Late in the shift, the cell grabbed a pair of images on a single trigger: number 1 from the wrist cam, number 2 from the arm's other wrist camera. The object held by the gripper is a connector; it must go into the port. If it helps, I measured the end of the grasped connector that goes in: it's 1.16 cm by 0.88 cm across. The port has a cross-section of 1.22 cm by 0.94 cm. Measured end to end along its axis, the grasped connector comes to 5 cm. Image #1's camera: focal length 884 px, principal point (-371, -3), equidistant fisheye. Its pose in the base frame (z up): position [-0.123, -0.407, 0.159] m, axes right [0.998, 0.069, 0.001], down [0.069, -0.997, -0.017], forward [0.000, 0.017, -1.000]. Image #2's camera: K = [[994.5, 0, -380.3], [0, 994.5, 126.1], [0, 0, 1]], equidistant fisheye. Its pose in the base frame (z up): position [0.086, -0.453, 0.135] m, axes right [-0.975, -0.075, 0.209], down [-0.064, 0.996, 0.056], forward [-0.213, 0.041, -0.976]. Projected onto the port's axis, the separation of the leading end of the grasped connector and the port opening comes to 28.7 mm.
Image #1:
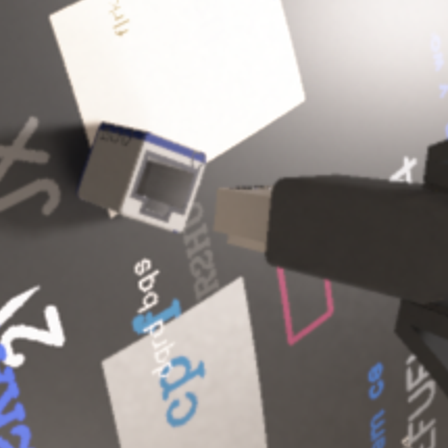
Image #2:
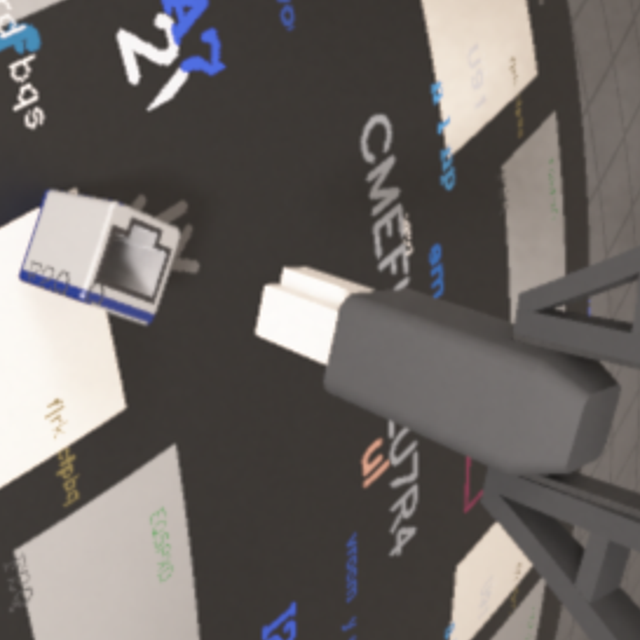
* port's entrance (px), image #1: (165, 183)
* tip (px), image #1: (240, 207)
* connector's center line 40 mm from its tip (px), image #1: (433, 241)
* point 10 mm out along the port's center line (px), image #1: (195, 192)
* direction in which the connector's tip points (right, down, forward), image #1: [-0.04, 0.08, 1.00]
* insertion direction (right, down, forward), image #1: [0.00, 0.02, 1.00]
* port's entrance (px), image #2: (134, 265)
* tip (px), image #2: (286, 307)
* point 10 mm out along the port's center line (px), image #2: (176, 276)
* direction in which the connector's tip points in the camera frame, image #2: [-0.17, -0.12, 0.98]
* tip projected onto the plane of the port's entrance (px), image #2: (153, 271)
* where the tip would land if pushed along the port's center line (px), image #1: (147, 178)
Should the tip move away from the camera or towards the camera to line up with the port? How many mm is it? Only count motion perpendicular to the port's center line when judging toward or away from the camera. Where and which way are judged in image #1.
away, 4.5 mm
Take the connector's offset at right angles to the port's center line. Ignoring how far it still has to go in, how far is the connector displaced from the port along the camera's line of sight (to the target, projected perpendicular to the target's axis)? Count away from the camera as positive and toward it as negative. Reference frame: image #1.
-4.5 mm
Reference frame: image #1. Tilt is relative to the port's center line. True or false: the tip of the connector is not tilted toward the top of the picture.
True
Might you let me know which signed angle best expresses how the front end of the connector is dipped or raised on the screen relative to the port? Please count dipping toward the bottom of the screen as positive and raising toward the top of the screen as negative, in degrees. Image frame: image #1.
+4°
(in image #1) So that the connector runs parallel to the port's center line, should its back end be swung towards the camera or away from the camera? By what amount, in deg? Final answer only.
towards, 1 degree
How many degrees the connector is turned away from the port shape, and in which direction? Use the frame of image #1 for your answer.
16° counterclockwise
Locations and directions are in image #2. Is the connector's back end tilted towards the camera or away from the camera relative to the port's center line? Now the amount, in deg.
towards, 1 degree
